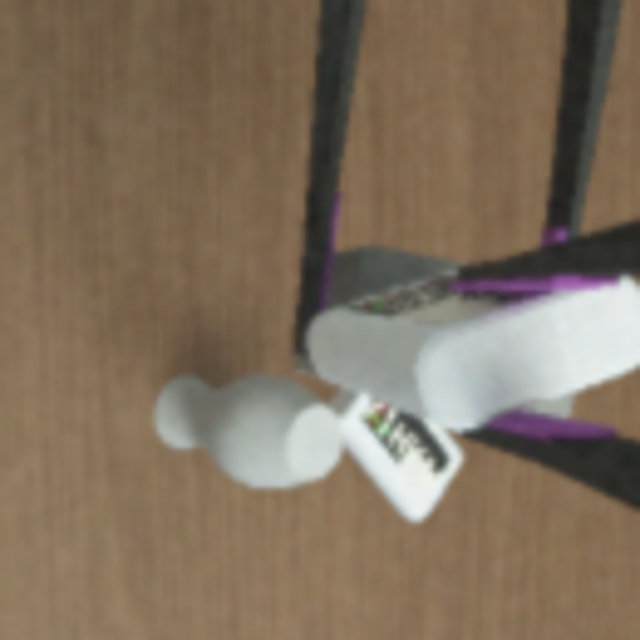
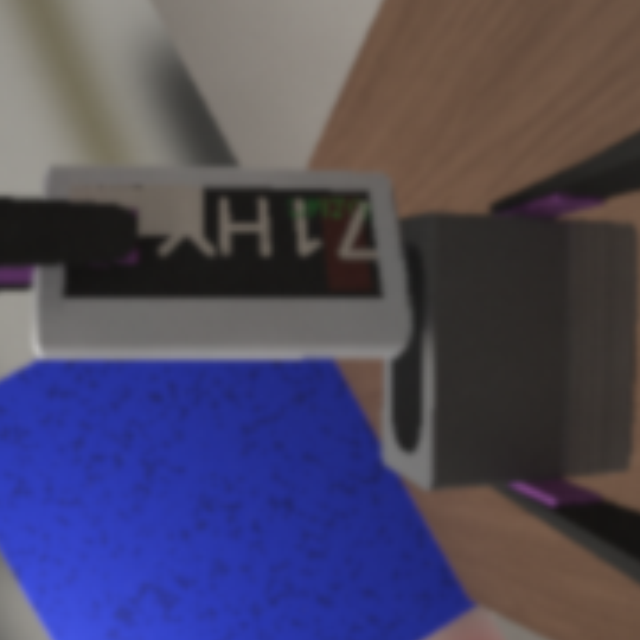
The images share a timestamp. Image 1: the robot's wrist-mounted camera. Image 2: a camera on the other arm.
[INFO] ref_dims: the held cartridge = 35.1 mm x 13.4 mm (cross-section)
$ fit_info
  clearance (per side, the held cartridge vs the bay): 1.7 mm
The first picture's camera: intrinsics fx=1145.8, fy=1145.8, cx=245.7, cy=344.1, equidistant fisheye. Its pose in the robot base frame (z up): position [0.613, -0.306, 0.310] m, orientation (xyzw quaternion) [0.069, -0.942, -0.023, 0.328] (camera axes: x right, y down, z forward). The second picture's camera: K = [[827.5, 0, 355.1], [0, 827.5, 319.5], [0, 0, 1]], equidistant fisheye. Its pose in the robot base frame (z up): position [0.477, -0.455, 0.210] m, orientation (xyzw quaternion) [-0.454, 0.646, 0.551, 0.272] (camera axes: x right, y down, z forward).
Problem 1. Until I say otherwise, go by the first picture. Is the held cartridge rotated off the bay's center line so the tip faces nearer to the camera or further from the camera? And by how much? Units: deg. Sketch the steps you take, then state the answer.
Tip at (397,325)
50 mm back along its center line: (505,344)
If it were straight, that would be at (507,329)
The difference has a component of 1.7 px nearer to the camera
At about 6.38 px/mm, that's 1.7 / 6.38 = 0.3 mm
Its rear end leans asin(0.3 / 50) = 0° that way
Final answer: 0°
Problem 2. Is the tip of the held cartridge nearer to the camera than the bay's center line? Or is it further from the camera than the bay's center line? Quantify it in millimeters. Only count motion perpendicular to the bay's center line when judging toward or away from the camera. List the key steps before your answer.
The first picture: tip at (397,325), bay at (471,334)
The second picture: tip at (393,262), bay at (406,348)
Let g be the gap along the axis, d the offset away from the first picture's camera, and s the offset downward in the first picture
s ≈ -1.0 mm
In the first picture it looks -13.5 mm out along the axis: 0.38 g + 0.93 d + 0.01 s = -13.5
In the second picture it looks 2.1 mm out along the axis: 0.94 g - 0.02 d + 0.34 s = 2.1
Solving: g = 2.3 mm, d = -15.4 mm
Final answer: 15.4 mm nearer
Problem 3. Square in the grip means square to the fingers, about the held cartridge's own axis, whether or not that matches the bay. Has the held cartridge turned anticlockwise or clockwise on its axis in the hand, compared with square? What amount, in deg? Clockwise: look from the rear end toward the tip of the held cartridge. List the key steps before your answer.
Across its tip, its midline runs from (389,296) to (406,355)
Square in the fingers, that would run from (398,294) to (397,356)
So it's rolled about 18° anticlockwise
Final answer: 18° anticlockwise
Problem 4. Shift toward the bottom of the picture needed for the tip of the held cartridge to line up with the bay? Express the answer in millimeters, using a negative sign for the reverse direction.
1.0
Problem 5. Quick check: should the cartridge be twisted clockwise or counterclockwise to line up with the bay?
clockwise
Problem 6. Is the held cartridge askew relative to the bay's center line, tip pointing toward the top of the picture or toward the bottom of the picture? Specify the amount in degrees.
2° up
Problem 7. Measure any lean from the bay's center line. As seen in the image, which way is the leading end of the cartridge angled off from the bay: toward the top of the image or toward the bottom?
top
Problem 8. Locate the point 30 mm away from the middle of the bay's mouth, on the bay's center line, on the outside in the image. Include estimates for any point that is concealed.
(538,337)
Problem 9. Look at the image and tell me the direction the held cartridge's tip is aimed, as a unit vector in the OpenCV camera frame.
[-0.18, -0.07, 0.98]
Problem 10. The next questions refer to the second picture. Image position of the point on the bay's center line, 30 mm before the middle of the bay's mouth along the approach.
(242,350)
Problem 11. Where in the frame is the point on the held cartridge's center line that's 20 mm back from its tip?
(284,260)
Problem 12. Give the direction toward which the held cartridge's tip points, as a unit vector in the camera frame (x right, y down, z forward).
[0.97, 0.00, 0.24]
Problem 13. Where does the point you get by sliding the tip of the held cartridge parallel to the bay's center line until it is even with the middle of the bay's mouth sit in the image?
(405,262)
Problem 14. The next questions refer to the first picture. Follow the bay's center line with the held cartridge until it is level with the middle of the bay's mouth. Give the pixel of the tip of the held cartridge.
(394,325)
